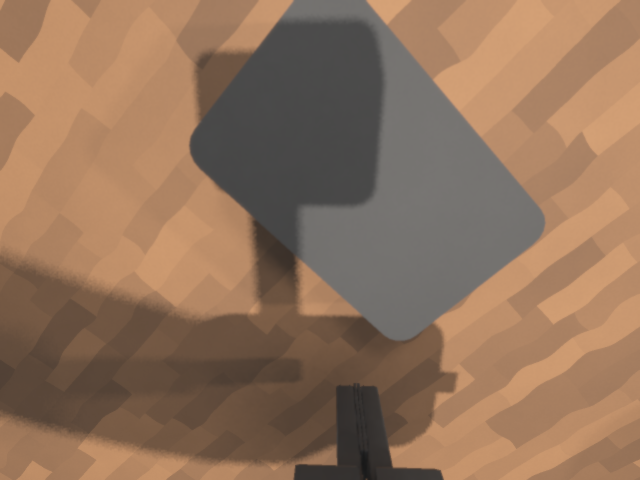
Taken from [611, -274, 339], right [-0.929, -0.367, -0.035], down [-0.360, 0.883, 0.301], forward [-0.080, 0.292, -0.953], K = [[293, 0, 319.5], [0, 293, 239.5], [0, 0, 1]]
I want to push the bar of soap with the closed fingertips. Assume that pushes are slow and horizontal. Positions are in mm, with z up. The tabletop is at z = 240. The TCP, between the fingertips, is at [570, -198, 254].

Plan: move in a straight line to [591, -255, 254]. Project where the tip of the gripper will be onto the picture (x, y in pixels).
[368, 235]

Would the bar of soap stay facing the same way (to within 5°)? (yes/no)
no
